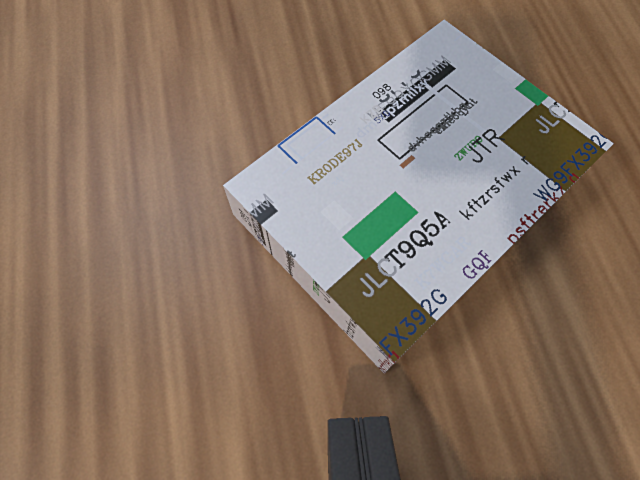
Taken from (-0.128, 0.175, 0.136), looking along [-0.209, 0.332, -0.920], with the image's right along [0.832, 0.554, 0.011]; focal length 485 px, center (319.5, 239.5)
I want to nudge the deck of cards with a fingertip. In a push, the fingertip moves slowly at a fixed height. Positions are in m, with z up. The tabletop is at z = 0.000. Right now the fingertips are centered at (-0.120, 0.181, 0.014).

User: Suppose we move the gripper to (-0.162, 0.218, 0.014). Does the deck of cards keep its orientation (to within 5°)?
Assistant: No.

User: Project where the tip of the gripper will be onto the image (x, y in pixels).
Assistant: (298, 231)

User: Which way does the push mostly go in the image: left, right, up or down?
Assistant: up

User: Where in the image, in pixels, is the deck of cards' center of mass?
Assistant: (416, 180)

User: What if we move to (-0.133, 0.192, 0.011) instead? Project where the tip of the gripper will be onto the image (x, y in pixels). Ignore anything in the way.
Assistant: (335, 375)

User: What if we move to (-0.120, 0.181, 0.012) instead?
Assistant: (356, 444)

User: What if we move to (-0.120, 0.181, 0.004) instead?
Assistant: (354, 444)

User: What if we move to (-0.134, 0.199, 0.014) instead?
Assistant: (348, 344)
